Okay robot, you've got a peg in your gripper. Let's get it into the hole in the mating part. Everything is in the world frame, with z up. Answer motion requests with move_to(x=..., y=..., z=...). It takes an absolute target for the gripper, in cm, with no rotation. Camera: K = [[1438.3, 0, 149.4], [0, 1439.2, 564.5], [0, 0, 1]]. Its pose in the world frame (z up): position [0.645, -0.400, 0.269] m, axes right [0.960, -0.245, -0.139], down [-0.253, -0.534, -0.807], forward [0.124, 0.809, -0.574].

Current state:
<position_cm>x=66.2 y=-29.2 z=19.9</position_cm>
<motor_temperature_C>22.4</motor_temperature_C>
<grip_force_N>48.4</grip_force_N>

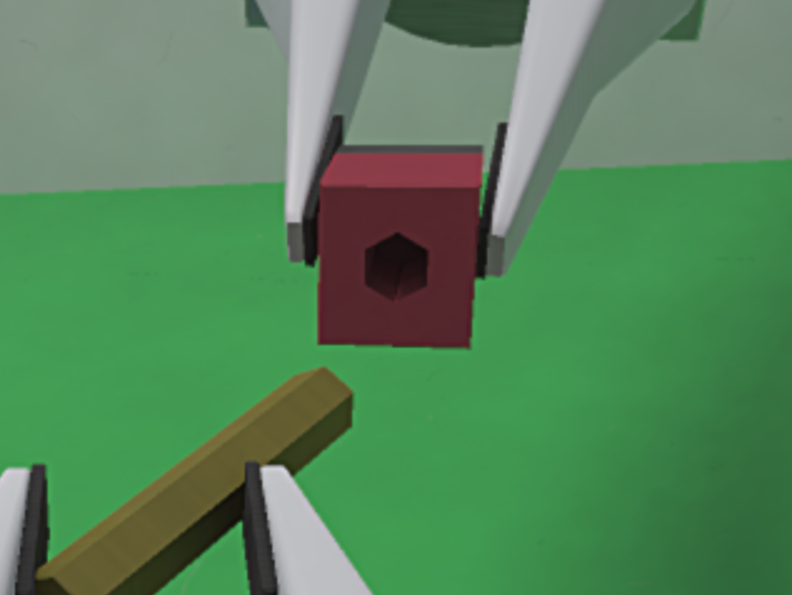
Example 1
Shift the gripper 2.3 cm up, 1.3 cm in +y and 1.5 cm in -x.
move_to(x=64.7, y=-27.9, z=22.2)

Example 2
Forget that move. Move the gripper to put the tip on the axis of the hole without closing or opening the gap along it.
move_to(x=66.7, y=-29.3, z=20.4)
